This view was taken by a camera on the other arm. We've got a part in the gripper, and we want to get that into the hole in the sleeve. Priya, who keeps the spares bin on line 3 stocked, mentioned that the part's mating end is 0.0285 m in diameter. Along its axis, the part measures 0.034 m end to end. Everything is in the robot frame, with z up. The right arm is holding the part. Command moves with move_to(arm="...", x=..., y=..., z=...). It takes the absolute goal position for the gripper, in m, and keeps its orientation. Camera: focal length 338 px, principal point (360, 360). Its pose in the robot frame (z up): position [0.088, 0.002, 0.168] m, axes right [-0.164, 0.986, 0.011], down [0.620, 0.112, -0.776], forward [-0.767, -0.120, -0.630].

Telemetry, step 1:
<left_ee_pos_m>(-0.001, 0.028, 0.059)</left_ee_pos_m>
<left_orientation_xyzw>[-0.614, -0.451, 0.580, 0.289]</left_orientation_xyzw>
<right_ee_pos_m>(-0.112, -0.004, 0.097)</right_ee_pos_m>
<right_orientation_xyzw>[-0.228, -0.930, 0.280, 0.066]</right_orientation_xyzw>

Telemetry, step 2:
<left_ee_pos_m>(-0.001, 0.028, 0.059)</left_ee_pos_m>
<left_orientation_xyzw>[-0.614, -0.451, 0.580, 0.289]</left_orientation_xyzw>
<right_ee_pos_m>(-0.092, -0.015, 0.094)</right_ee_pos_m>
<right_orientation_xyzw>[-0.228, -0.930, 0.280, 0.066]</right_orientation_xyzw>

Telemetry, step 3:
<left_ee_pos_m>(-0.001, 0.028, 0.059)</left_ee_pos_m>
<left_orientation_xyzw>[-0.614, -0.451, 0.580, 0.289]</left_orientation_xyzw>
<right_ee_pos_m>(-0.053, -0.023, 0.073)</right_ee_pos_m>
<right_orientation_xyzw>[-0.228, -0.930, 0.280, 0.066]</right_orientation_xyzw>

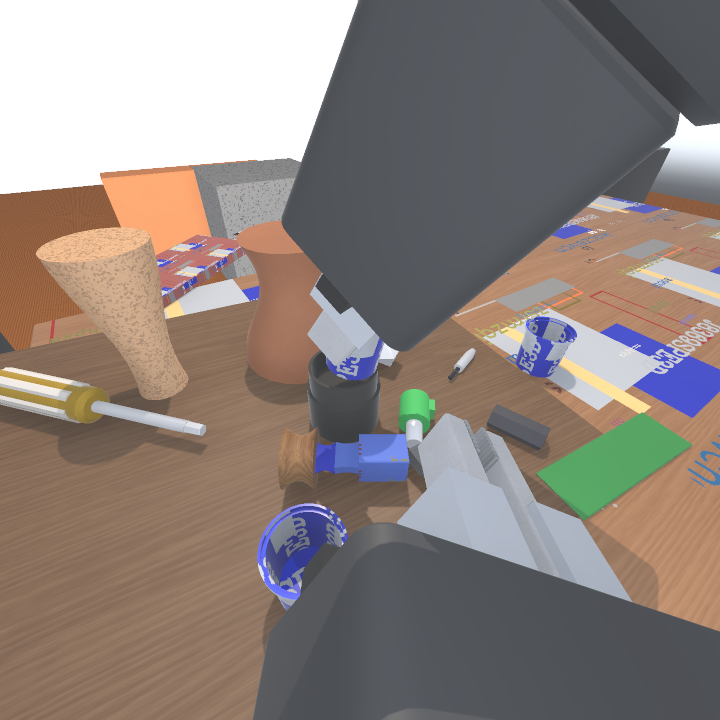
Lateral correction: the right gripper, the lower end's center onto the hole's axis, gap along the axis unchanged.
move_to(arm="right", x=-0.056, y=-0.028, z=0.073)
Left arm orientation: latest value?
[-0.614, -0.451, 0.580, 0.289]
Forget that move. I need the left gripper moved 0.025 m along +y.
move_to(arm="left", x=-0.001, y=0.053, z=0.059)
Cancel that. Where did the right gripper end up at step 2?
(-0.092, -0.015, 0.094)
